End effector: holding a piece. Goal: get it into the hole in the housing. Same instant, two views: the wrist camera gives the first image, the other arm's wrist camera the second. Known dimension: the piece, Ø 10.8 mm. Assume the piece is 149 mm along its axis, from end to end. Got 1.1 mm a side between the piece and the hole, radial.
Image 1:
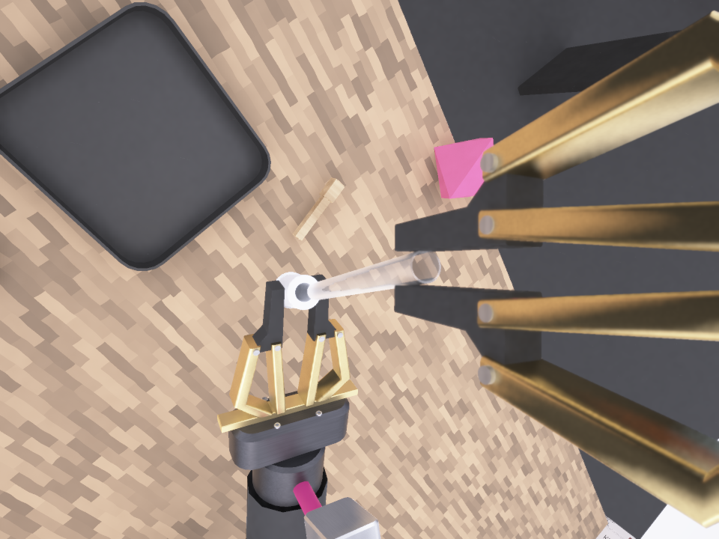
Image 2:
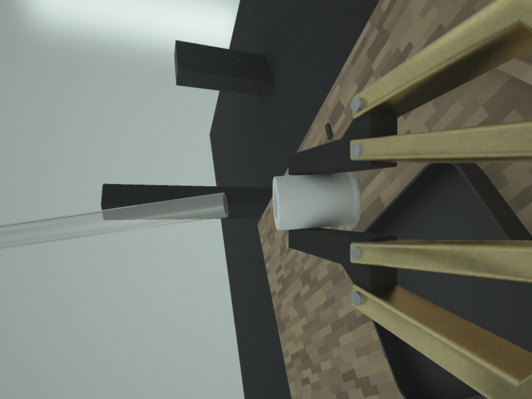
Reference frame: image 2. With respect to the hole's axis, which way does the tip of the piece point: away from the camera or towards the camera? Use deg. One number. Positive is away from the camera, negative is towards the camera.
-6.5
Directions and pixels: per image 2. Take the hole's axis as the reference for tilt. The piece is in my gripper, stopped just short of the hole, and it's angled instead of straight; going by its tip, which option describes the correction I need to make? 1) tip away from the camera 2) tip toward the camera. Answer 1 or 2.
1
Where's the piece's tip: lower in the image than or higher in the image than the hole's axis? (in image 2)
Higher
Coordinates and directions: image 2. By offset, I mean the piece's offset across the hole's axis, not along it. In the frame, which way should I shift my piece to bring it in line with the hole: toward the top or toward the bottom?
bottom
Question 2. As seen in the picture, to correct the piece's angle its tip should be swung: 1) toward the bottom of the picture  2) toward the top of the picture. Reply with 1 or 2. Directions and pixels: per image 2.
1
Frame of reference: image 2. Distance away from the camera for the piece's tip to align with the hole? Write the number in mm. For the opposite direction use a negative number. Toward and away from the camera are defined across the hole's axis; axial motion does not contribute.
-1
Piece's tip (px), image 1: [315, 291]
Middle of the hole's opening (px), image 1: [304, 292]
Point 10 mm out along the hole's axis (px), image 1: [309, 293]
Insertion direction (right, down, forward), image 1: [-0.42, -0.01, 0.91]
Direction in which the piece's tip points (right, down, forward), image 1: [-0.33, 0.09, 0.94]
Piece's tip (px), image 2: [225, 204]
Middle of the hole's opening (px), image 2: [275, 203]
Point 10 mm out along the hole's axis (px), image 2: [252, 204]
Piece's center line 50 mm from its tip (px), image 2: [112, 221]
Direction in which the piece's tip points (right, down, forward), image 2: [0.99, -0.14, -0.03]
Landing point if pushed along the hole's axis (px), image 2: [274, 201]
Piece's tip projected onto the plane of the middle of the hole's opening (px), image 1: [305, 290]
